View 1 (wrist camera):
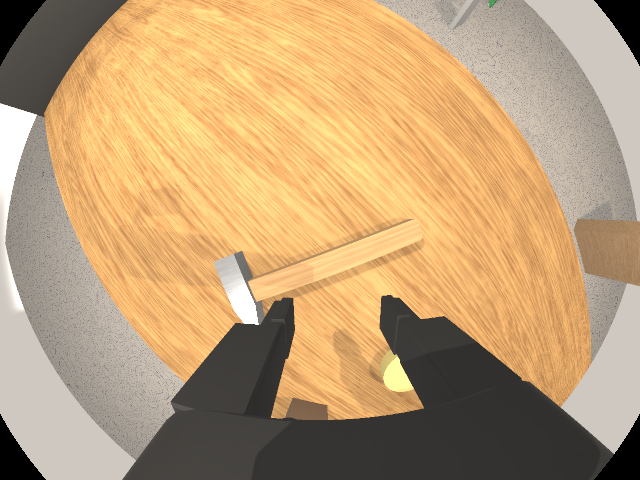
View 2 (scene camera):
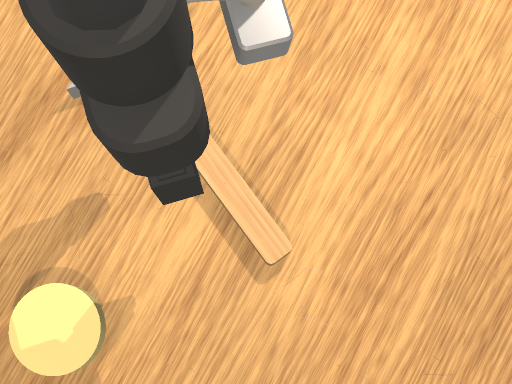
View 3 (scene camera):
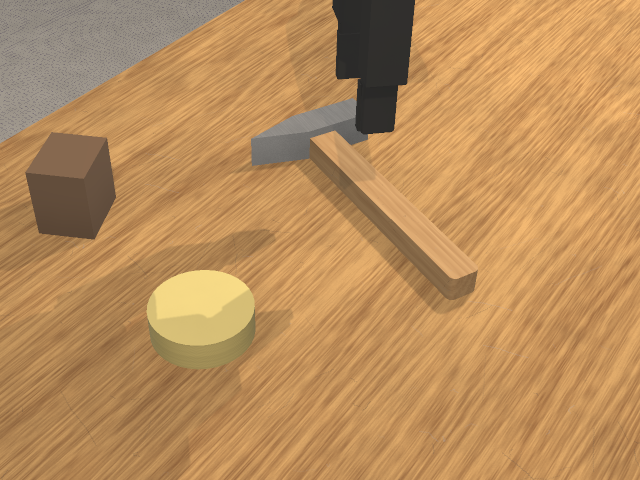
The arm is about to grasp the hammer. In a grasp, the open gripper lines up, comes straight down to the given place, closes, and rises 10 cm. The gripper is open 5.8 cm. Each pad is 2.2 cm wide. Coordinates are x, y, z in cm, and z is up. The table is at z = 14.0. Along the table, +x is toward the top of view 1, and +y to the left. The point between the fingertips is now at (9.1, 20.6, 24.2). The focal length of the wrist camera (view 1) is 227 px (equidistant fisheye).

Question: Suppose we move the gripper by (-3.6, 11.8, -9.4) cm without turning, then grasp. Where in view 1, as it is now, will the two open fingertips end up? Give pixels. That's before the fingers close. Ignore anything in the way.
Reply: (208, 305) and (252, 308)

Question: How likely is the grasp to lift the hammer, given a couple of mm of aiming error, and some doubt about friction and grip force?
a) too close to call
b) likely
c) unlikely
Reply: c
